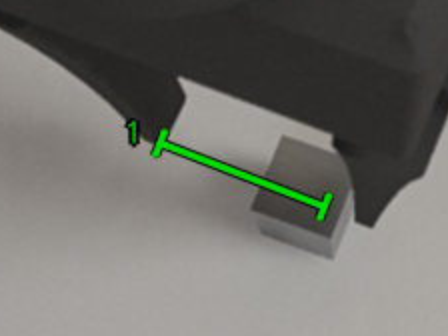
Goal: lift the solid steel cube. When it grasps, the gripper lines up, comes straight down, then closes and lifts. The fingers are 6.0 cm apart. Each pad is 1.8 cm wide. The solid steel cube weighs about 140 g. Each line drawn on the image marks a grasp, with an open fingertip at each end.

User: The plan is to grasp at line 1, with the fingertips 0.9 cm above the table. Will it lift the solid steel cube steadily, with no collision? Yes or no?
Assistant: No
